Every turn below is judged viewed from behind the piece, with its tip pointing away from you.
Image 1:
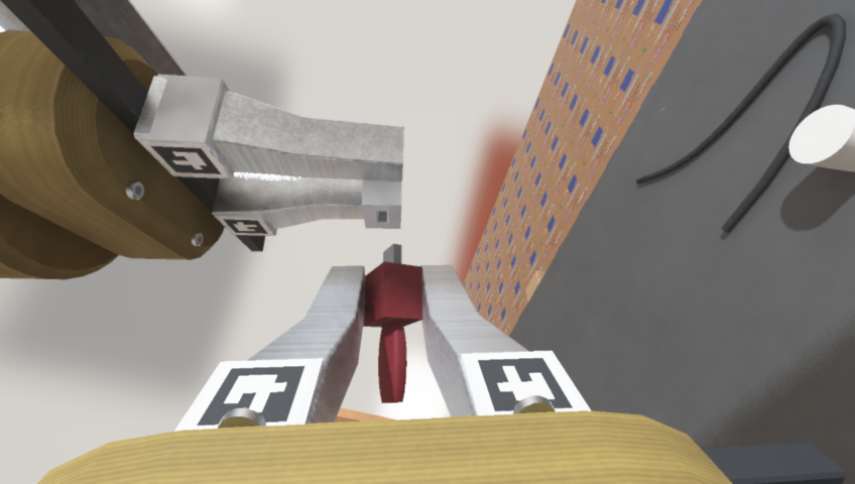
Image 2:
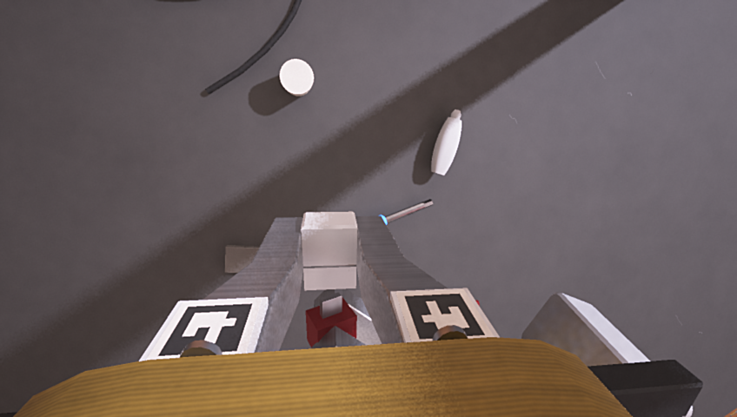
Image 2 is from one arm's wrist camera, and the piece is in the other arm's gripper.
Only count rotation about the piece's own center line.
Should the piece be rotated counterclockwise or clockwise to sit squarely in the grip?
Counterclockwise

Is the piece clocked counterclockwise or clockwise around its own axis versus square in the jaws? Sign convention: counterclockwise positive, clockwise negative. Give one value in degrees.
-24
